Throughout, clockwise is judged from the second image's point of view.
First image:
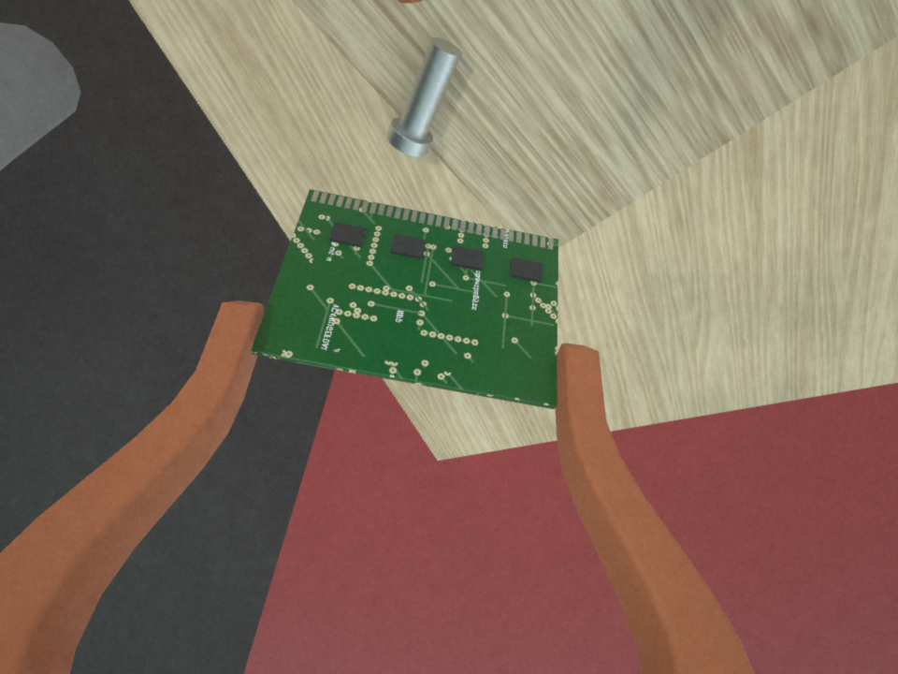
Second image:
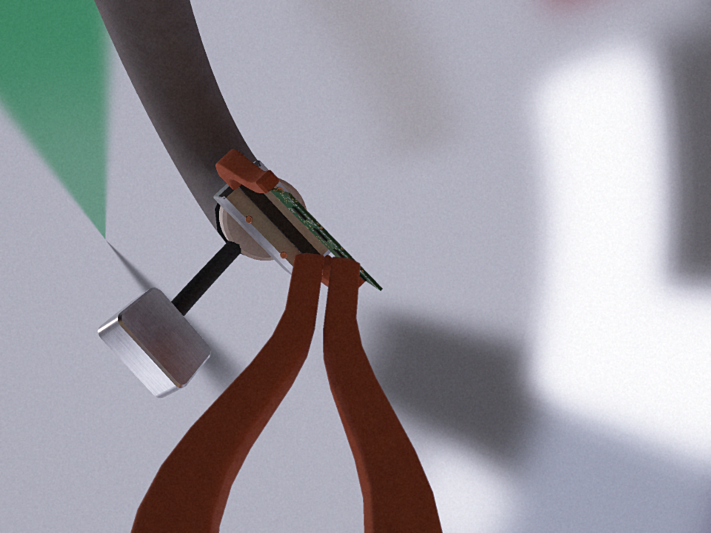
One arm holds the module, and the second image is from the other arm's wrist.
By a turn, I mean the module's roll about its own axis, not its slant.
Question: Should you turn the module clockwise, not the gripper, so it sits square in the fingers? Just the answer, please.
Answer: yes
